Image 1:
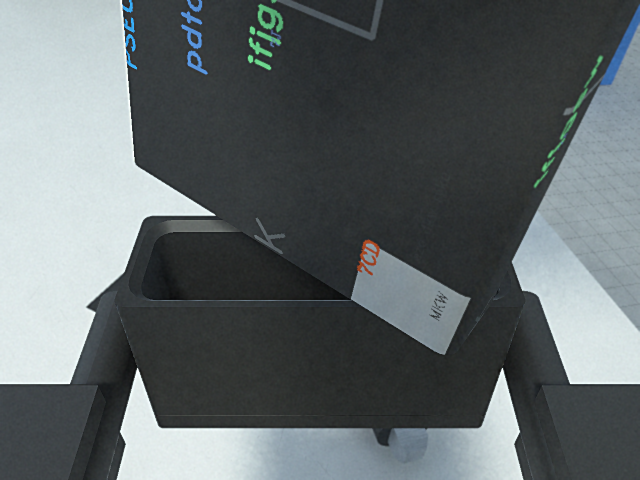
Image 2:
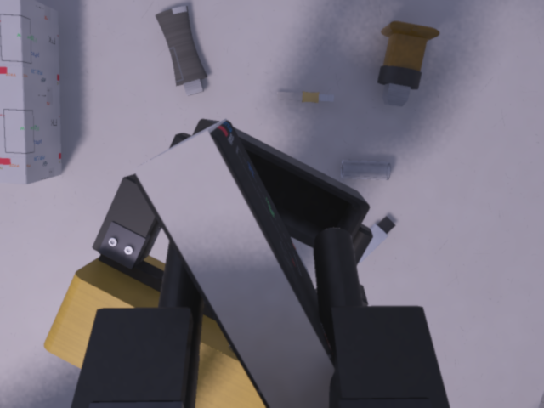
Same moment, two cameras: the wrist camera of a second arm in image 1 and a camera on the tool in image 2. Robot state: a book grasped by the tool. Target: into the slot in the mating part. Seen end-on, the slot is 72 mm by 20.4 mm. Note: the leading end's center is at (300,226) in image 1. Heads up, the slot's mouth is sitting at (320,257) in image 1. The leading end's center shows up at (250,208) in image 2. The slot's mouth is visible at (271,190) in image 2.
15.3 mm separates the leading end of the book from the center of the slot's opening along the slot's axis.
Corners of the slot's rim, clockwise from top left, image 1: (156,225), (483,225), (505,293), (134,293)
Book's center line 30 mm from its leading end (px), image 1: (324,69)
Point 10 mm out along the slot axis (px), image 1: (320,220)
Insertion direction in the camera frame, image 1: [0.00, 0.75, 0.67]
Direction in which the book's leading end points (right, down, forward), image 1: [-0.14, 0.75, 0.65]
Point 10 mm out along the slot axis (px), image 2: (269,193)
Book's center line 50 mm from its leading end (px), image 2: (252,244)
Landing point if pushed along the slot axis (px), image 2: (254,203)
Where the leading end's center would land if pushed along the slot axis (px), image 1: (301,285)
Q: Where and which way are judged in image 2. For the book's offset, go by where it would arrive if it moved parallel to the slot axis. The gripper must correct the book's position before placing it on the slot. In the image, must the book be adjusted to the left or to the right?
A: To the right
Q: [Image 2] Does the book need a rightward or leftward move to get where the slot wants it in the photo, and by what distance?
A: Rightward, 6.8 mm
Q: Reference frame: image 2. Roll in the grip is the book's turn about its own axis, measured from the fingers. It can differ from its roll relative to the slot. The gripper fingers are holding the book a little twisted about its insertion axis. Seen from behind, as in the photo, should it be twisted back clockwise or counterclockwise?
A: Clockwise
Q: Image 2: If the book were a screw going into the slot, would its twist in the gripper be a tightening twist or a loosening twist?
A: It would be a loosening twist of 27.1 degrees.
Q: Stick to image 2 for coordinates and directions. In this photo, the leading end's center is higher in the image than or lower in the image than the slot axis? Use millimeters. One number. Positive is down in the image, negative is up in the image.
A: 5.5
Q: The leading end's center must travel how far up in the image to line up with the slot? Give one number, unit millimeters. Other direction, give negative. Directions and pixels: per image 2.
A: 5.5
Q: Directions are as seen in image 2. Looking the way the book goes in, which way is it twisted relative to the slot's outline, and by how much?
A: Clockwise, 36.1°
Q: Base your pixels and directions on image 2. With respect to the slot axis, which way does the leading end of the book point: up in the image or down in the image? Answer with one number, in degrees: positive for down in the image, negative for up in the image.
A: -3.1
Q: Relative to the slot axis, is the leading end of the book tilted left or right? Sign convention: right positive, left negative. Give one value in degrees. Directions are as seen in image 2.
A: -7.6
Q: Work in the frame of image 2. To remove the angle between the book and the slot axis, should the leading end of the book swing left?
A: No
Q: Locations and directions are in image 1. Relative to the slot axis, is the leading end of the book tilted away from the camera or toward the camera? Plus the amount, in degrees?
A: Toward, 0.5 deg
